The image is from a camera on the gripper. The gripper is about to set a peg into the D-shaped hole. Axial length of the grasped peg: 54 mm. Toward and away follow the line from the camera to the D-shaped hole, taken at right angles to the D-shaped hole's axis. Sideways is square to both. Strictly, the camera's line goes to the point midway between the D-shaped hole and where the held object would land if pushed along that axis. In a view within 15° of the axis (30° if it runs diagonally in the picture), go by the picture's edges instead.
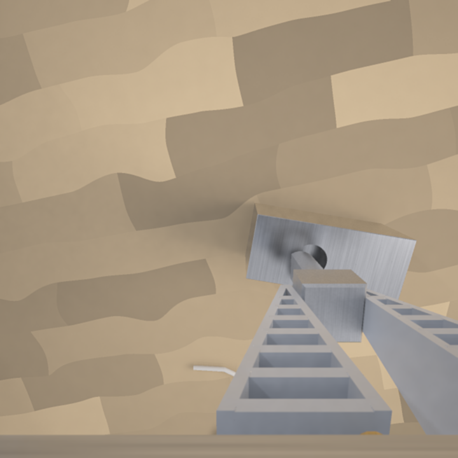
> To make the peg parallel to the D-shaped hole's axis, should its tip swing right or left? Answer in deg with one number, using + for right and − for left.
+2.6
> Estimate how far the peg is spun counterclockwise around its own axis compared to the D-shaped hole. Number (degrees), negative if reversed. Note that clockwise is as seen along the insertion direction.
+9.1
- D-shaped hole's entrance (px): (310, 260)
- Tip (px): (299, 266)
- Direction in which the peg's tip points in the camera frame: [0.00, -0.21, 0.98]
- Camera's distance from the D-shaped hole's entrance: 17.0 cm
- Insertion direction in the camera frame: [0.04, -0.22, 0.97]
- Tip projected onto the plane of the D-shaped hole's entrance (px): (299, 265)
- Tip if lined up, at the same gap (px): (311, 261)
